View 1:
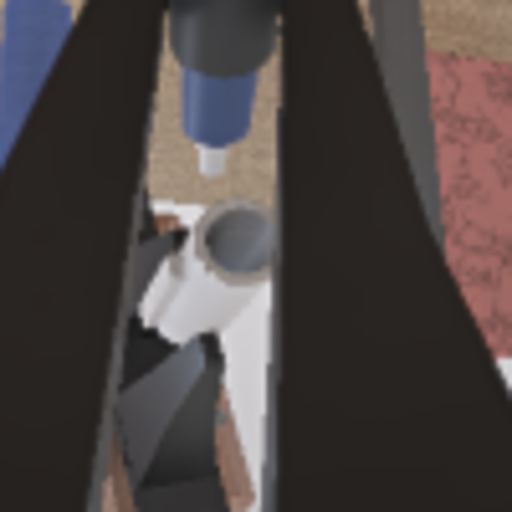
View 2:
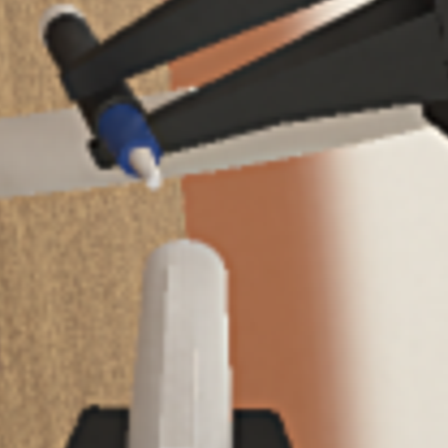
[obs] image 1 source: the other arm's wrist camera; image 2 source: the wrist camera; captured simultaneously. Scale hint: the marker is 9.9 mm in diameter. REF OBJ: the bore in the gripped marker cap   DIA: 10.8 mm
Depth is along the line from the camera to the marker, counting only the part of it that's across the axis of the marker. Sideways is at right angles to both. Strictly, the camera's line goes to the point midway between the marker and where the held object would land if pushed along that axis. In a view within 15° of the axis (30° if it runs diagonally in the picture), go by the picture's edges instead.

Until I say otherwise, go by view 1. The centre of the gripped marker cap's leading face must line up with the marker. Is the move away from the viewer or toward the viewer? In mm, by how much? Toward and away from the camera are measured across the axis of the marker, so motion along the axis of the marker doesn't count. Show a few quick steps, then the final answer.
View 1: leading end at x=241, y=241, marker at x=211, y=168
View 2: leading end at x=184, y=274, marker at x=154, y=181
Let g be the gap along the axis, d the offset away from view 1's camera, and s the offset to the right in view 1
s ≈ 5.2 mm
In view 1 it looks 11.2 mm out along the axis: 0.6 g - 0.8 d + 0.02 s = 11.2
In view 2 it looks -4.1 mm across the axis (right is positive): -0.99 d - 0.12 s = -4.1
Solving: g = 23.2 mm, d = 3.5 mm
Answer: 3.5 mm toward
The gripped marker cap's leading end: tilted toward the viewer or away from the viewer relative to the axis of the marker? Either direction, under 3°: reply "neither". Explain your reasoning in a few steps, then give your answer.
Leading end at x=241, y=241
50 mm back along its center line: x=195, y=305
If it were straight, that would be at x=223, y=381
The difference has a component of 66.0 px away from the viewer
At about 4.44 px/mm, that's 66.0 / 4.44 = 14.9 mm
Its back end leans asin(14.9 / 50) = 17° that way, so its leading end points toward the viewer
Answer: toward
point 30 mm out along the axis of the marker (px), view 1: x=202, y=279
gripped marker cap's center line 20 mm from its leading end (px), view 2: x=182, y=343
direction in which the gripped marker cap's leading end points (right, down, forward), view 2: [0.04, -0.33, 0.94]
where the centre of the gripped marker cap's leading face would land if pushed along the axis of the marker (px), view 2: x=147, y=210
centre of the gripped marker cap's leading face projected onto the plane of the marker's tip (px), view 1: x=252, y=152
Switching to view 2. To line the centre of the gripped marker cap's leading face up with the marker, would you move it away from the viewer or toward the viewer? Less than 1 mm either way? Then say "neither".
toward
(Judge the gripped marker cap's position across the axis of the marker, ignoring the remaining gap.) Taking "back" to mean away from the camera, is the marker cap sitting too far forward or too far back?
too far back
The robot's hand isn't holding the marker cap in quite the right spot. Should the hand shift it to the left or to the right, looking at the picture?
It should shift it to the right.
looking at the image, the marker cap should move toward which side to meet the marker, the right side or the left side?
the right side
